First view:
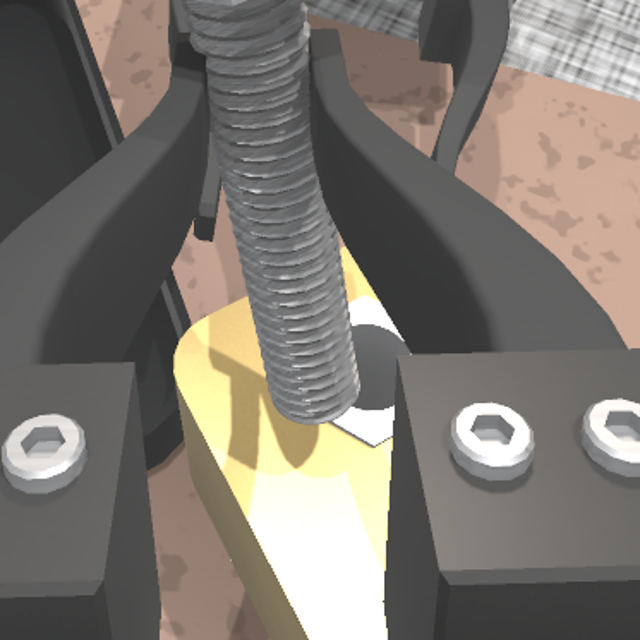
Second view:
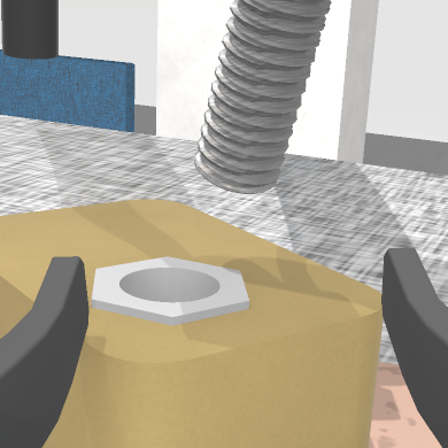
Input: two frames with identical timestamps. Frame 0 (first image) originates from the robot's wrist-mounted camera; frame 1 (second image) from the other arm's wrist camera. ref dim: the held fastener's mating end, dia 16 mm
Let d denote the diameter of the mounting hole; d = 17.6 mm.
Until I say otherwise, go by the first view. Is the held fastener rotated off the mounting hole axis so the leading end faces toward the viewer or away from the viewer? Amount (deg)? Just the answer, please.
15.1 deg toward
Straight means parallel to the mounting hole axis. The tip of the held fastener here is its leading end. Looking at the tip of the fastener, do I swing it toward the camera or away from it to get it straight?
Away
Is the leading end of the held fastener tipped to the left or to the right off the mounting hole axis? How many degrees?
12.7 deg right
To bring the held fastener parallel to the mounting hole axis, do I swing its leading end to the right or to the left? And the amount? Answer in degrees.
12.7 deg left
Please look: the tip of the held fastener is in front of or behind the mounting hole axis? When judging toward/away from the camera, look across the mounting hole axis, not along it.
in front
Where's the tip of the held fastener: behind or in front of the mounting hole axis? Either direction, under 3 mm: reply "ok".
in front
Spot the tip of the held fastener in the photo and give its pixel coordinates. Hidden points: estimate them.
(314,388)
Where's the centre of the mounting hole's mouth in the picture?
(369,366)
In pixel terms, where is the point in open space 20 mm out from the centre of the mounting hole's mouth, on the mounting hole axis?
(380,321)
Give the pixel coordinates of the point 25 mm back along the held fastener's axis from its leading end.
(296,285)
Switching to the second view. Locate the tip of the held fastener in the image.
(235,171)
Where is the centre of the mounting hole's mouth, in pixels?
(169,284)
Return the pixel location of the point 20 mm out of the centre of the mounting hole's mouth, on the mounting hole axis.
(172,171)
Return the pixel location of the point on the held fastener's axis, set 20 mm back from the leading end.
(262,70)
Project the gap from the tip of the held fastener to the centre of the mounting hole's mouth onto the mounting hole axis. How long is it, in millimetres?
18 mm
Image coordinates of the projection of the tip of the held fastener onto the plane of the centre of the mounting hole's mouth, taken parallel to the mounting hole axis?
(230,263)
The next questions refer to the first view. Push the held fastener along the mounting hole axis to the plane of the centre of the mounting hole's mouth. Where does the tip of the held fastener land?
(310,424)
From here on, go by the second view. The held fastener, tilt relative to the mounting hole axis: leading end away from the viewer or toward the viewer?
away
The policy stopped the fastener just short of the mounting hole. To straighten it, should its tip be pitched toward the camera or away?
Its tip should be pitched toward the camera.
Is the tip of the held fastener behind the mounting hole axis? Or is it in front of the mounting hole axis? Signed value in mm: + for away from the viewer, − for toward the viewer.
12
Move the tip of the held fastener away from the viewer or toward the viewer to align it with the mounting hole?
toward
